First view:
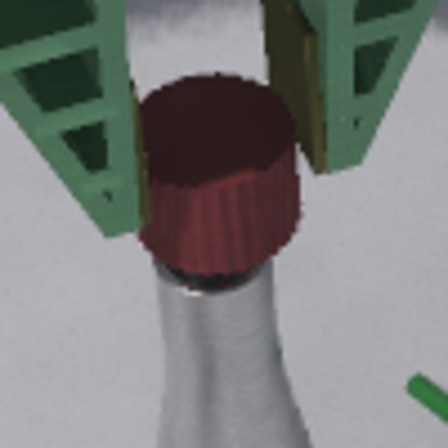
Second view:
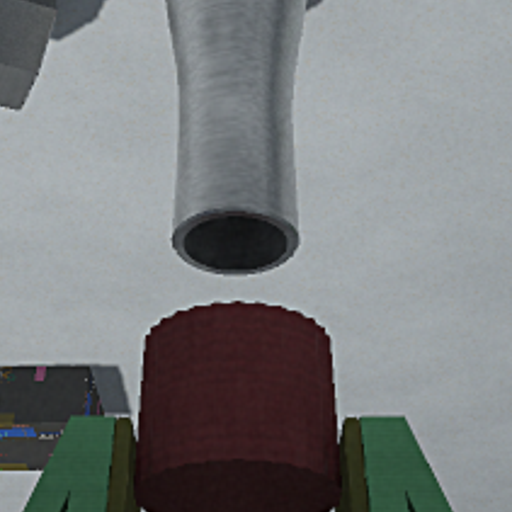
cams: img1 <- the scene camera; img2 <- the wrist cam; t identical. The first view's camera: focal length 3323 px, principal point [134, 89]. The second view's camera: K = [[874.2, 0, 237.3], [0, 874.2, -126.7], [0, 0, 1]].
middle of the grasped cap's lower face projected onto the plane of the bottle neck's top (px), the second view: [237, 261]
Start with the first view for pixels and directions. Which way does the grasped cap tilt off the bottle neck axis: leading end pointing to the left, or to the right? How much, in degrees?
0 deg
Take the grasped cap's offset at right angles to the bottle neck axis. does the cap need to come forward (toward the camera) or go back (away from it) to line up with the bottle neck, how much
back, 3.9 mm
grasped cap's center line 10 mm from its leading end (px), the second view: [237, 445]
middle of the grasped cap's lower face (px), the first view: [217, 215]
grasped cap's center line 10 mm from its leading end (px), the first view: [211, 157]
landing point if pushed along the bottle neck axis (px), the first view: [223, 271]
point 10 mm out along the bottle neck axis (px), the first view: [205, 195]
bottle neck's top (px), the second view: [235, 244]
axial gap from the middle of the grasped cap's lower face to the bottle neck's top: 10.0 mm
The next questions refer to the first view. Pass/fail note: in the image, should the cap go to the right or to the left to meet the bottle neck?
To the left
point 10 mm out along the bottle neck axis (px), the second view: [235, 329]
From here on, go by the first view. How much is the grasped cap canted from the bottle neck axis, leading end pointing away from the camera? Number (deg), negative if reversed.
0
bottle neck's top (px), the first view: [211, 251]
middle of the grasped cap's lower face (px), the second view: [237, 346]
